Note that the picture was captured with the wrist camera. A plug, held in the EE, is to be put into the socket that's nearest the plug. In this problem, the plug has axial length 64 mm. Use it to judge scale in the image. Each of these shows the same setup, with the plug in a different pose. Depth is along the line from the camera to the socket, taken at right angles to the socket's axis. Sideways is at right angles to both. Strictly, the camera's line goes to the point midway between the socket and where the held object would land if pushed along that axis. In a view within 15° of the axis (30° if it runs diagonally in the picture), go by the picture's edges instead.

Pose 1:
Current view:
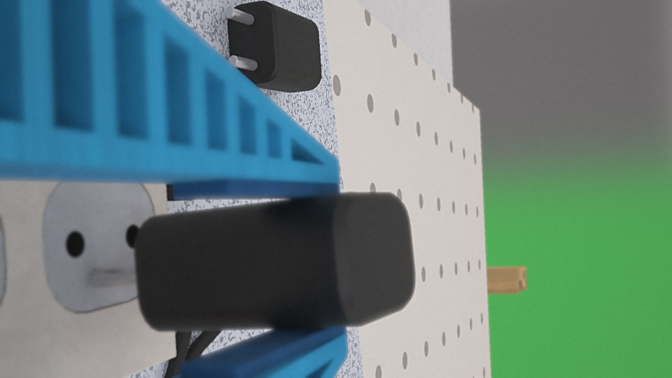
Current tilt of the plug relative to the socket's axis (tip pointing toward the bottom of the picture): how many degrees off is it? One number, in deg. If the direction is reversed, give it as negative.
3

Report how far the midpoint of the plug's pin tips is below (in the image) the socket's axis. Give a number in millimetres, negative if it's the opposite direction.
7.6

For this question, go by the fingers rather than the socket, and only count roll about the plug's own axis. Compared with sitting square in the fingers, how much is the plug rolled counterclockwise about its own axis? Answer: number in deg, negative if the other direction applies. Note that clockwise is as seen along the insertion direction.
0

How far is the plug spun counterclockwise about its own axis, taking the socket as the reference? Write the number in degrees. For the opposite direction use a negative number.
-2
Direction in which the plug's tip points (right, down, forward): [-0.89, 0.11, 0.44]

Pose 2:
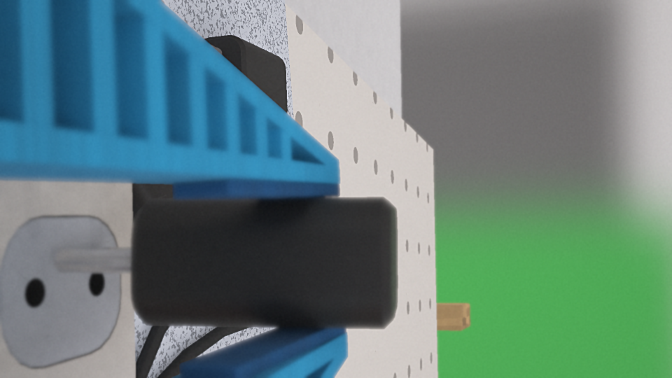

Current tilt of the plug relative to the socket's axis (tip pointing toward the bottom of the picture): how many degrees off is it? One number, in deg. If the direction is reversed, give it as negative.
-1

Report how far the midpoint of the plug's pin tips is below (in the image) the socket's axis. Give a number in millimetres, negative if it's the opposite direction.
-5.8

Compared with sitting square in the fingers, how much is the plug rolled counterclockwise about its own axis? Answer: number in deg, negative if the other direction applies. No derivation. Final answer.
-1

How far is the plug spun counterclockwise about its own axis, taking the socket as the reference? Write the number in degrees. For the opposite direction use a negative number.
-1
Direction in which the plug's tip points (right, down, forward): [-0.99, 0.01, 0.12]

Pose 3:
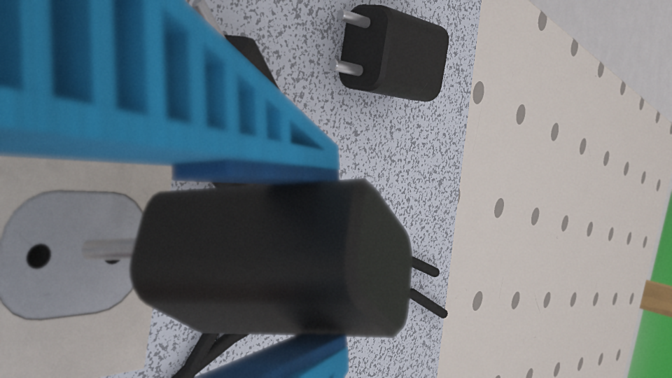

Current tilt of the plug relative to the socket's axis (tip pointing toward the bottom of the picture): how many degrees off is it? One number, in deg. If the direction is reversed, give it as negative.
19

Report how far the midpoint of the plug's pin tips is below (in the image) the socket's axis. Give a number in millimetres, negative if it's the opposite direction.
-1.1

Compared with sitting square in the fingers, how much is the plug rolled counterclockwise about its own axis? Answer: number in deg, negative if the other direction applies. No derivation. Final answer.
-25

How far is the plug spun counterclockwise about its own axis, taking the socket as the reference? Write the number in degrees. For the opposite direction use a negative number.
-25
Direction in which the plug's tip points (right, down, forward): [-0.92, 0.05, 0.38]

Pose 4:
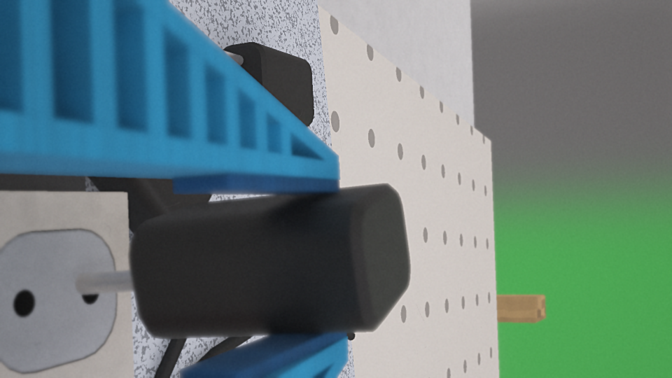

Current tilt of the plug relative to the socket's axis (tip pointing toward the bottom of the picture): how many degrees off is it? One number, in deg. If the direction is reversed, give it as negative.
3

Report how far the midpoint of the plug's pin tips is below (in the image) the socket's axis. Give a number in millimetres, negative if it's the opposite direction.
-5.6

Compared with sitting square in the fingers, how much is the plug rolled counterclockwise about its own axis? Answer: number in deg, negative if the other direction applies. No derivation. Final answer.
10

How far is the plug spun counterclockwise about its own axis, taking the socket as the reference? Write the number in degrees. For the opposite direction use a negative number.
10
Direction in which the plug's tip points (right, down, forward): [-0.94, 0.10, 0.33]

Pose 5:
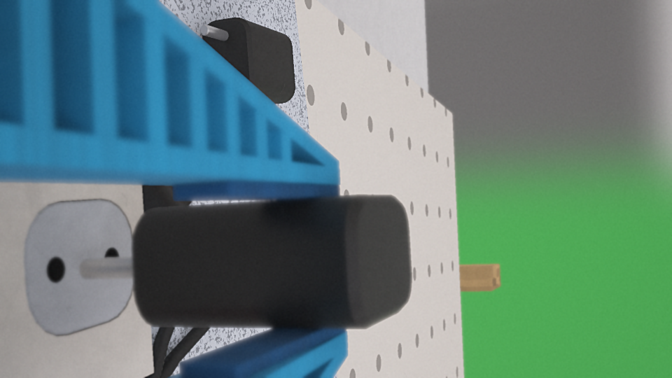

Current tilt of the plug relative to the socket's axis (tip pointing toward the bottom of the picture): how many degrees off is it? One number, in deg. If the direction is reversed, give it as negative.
0

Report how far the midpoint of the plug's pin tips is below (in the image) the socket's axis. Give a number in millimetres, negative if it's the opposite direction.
0.3

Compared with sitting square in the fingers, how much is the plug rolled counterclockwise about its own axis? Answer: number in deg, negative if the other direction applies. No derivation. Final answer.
0

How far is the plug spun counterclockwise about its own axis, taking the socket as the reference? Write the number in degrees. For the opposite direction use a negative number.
-2
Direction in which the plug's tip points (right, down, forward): [-0.92, 0.06, 0.38]

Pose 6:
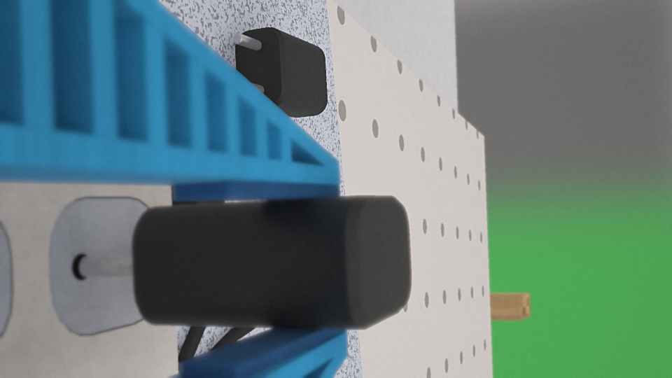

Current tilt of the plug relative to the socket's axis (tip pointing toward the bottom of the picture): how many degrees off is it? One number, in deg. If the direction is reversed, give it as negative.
0

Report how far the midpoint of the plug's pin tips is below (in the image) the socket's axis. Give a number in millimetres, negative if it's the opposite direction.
0.0

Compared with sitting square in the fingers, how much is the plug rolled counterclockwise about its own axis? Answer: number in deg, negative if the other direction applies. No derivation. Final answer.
0

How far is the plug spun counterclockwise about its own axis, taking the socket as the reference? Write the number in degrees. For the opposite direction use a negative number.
0
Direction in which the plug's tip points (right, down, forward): [-0.92, 0.05, 0.38]
